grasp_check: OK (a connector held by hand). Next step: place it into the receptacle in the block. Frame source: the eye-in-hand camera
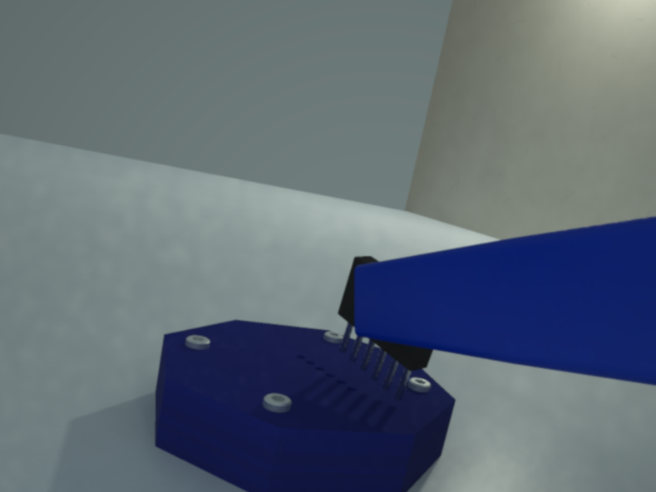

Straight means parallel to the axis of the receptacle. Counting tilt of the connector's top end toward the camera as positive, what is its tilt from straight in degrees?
10°
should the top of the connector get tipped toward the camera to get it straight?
no
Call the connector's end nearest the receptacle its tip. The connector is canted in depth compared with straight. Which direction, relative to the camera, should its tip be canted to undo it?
Toward the camera
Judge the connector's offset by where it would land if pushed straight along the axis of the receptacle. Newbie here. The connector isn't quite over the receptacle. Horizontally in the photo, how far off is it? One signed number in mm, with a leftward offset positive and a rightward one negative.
-8.7 mm
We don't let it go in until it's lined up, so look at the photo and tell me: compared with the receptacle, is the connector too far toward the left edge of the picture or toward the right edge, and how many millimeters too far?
Toward the right edge, 8.7 mm
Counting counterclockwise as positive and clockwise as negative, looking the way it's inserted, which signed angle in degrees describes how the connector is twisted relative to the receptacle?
2°
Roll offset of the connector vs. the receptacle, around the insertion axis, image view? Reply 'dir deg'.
ccw 2
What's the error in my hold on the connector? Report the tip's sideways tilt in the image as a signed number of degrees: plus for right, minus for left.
-5°
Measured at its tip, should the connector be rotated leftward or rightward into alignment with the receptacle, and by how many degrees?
Rightward, 5°
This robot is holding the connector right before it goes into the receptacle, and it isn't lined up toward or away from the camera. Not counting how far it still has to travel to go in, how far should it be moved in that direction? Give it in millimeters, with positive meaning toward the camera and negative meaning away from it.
-3.4 mm
